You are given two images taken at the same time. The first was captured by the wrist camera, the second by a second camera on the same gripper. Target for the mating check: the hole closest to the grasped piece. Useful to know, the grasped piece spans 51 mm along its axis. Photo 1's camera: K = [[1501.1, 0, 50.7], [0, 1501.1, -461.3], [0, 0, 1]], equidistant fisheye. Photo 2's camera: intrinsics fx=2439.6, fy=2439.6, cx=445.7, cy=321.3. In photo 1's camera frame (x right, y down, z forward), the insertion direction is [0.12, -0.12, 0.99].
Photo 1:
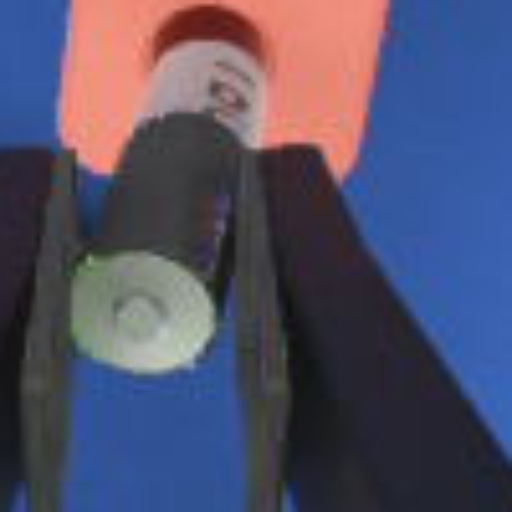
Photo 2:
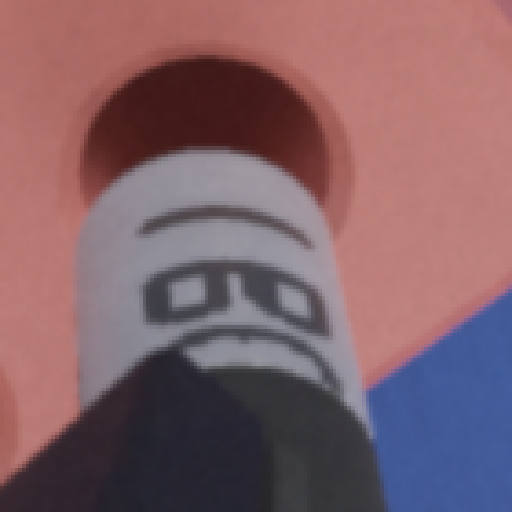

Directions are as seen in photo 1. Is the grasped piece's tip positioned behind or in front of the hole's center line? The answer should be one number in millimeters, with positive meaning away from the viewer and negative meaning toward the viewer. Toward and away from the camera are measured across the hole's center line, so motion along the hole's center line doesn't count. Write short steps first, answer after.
Photo 1: tip at [207, 93], hole at [208, 61]
Photo 2: tip at [203, 261], hole at [207, 181]
Let g be the gap along the axis, d the offset away from photo 1's camera, and s the offset to the right in photo 1
s ≈ 0.2 mm
In photo 1 it looks 3.8 mm out along the axis: 0.45 g + 0.89 d = 3.8
In photo 2 it looks 4.3 mm out along the axis: 0.4 g - 0.55 d - 0.73 s = 4.3
Solving: g = 10.0 mm, d = -0.8 mm
=> -0.8

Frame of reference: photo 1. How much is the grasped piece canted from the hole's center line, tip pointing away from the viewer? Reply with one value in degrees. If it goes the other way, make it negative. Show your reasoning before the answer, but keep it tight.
If it were straight, the grasped piece would be seen about 28° from end-on
It's seen about 25° from end-on
Its back end leans 28 - 25 = 3° toward the viewer, so its tip points away from the viewer
=> 3

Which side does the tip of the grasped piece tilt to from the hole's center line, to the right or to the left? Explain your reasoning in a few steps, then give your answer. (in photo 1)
Tip at [207, 93]
50 mm back along its center line: [141, 314]
If it were straight, that would be at [191, 344]
The difference has a component of 52.0 px to the left
At about 11.29 px/mm, that's 52.0 / 11.29 = 4.6 mm
Its back end leans asin(4.6 / 50) = 5° that way, so its tip points to the right
=> Right
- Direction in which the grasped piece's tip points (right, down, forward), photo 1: [0.21, -0.05, 0.98]
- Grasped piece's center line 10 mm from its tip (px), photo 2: [216, 362]
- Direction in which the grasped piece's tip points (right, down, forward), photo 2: [-0.15, -0.55, 0.82]
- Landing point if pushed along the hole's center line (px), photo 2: [195, 187]
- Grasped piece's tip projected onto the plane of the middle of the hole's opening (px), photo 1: [210, 56]

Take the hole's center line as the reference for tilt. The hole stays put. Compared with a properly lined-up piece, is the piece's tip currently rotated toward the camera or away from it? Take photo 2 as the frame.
The tip is rotated 6° toward the camera.

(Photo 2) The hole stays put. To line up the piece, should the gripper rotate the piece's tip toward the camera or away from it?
Rotate the tip 6° away from the camera.
